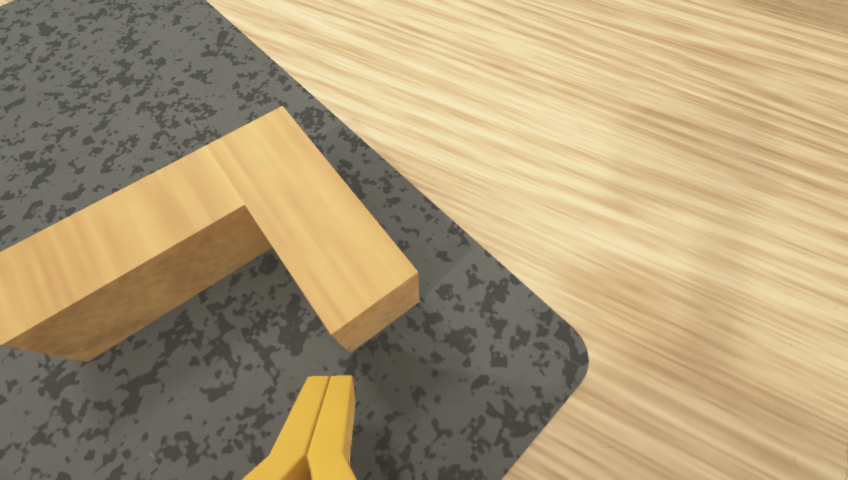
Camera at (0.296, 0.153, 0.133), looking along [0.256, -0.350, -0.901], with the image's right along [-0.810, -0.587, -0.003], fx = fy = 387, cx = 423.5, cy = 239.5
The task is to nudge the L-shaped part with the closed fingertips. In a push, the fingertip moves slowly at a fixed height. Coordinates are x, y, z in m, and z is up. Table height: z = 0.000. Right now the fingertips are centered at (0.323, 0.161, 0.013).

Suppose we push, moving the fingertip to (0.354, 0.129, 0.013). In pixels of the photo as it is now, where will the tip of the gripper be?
(327, 252)

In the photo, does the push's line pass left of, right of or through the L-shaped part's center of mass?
Right of it

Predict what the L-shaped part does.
It slides, and turns counterclockwise by about 20° (seen from above).

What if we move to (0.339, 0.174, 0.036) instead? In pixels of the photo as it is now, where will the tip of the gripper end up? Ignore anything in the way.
(224, 387)
